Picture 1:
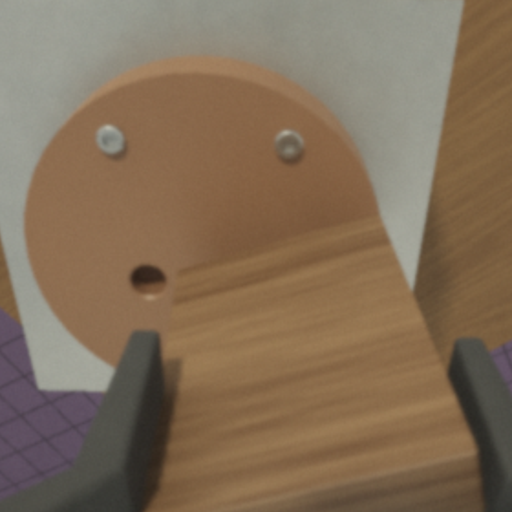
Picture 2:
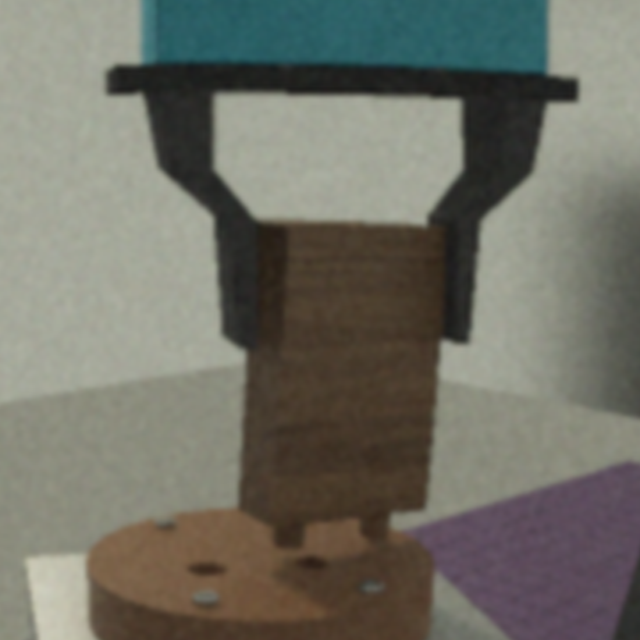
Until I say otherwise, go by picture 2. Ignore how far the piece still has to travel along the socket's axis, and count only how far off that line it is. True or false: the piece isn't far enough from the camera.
False
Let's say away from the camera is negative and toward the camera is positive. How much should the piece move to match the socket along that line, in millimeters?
+13.4 mm
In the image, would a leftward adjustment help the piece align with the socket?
Yes
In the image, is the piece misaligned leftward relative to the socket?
No
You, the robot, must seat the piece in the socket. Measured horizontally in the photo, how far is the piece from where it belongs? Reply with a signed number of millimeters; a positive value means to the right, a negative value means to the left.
+16.2 mm
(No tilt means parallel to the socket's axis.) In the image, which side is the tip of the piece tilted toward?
Left
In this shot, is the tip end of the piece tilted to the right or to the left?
It's tilted to the left.
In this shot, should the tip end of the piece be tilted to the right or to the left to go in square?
It should be tilted to the right.
